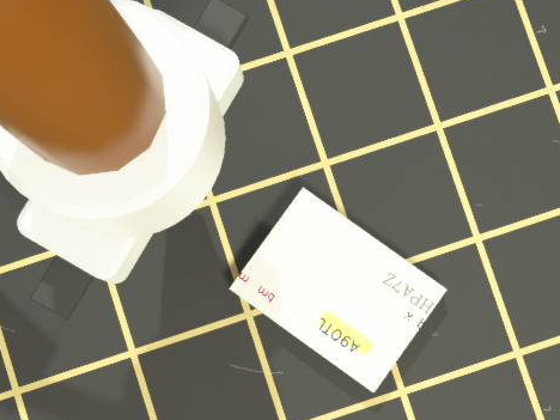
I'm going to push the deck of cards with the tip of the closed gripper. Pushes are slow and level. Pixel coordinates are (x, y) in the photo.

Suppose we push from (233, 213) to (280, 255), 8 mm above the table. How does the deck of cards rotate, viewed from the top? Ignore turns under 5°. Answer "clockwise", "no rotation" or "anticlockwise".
no rotation
